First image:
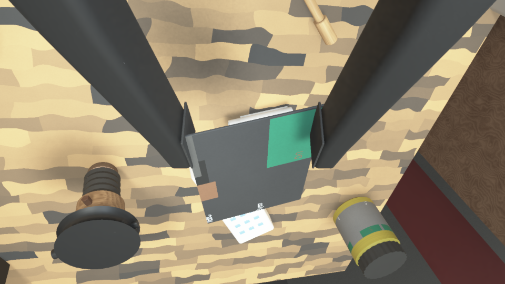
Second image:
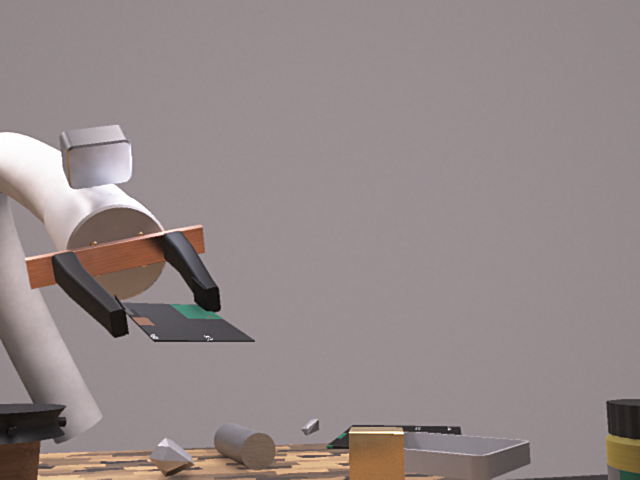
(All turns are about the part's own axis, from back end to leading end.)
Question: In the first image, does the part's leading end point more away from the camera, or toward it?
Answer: Away

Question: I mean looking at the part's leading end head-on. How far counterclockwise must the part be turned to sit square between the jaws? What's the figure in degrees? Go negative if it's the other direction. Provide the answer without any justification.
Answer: 16
